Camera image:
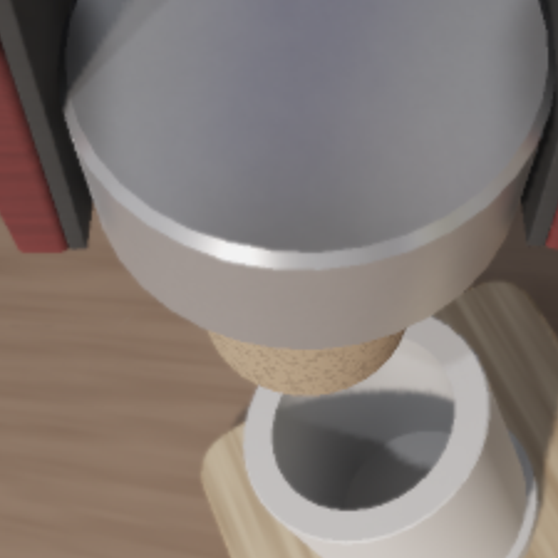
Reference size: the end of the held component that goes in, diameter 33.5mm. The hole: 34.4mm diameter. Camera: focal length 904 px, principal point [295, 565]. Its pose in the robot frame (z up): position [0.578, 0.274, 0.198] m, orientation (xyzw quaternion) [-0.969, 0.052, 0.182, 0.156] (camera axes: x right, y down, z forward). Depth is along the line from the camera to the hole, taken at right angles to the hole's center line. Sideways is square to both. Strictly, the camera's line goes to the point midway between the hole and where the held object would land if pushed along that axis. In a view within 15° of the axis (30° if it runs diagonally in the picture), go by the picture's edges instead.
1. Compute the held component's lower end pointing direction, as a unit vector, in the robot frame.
[-0.35, 0.05, -0.93]
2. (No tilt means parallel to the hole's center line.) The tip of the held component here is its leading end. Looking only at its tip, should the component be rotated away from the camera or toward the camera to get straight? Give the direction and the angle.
Toward the camera, 12°
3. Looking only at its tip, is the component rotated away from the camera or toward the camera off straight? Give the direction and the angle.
Away from the camera, 12°
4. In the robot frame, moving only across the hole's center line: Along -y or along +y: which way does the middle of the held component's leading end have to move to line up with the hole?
+y
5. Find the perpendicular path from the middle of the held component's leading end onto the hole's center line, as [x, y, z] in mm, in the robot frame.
[-4.5, 0.9, 0.0]
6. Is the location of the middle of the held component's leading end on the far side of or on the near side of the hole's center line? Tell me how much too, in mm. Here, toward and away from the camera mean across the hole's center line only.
near side, 2.8 mm
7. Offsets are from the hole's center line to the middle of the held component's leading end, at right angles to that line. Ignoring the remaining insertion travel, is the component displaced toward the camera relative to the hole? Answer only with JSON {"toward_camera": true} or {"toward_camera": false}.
{"toward_camera": true}
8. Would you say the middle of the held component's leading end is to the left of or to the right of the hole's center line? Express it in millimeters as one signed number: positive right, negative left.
3.6
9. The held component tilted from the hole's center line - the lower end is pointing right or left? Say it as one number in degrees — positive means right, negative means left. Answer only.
-17
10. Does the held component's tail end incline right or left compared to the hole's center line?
right
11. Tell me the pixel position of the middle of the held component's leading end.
[306, 302]
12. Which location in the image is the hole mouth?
[359, 420]
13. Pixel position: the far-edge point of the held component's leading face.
[260, 224]
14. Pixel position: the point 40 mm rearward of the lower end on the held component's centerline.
[306, 74]
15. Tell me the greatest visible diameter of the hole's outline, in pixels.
194 px
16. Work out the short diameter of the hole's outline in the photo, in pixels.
163 px
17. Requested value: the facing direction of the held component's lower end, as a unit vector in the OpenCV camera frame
[0.01, 0.27, 0.96]
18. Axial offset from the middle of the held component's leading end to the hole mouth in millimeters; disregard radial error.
38.4 mm
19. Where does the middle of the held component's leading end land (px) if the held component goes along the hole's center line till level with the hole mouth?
[384, 419]
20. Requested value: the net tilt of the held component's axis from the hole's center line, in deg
21°
